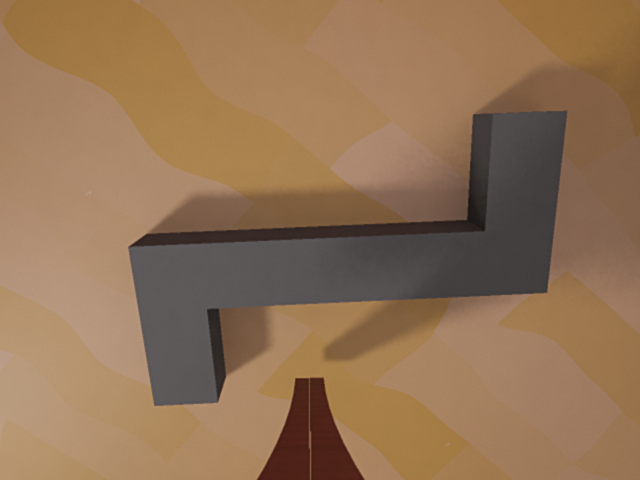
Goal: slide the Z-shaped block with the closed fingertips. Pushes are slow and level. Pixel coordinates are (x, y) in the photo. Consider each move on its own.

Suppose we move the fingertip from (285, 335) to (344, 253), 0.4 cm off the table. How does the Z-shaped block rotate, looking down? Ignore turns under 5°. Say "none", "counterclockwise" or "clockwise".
none

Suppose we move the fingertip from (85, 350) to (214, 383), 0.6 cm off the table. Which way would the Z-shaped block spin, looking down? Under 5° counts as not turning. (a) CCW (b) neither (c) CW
a

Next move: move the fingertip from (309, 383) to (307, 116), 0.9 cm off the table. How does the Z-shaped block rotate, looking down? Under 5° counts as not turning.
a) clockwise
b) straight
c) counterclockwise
a

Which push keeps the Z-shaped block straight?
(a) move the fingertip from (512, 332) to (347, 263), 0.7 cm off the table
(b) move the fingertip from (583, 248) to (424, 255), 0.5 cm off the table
(b)

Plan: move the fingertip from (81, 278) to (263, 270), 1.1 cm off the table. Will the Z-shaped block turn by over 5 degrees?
No.

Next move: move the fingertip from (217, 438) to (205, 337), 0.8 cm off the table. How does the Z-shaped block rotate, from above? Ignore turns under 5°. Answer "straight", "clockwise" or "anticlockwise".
clockwise

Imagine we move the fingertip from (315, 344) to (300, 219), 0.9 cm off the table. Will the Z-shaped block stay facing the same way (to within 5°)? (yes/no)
no

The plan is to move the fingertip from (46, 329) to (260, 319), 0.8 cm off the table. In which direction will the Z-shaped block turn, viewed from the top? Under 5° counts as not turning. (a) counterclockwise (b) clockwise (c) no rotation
a

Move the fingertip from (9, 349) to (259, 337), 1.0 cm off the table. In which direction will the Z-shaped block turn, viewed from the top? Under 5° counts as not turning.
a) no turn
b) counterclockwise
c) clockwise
b

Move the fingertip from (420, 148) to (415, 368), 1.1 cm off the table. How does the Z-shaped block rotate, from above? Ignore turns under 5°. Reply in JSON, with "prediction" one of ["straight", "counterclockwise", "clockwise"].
{"prediction": "clockwise"}
